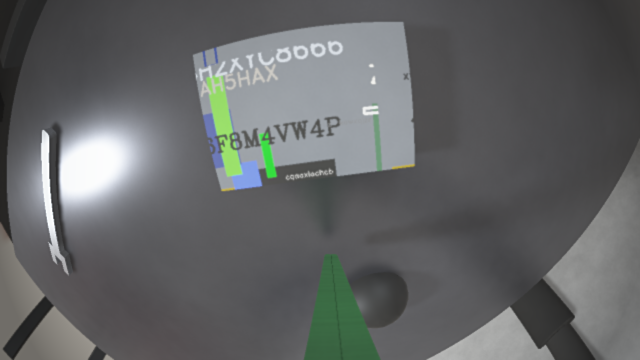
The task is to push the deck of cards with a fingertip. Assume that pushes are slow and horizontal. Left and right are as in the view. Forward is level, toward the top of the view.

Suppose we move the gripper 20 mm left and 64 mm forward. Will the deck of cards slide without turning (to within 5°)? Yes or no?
No
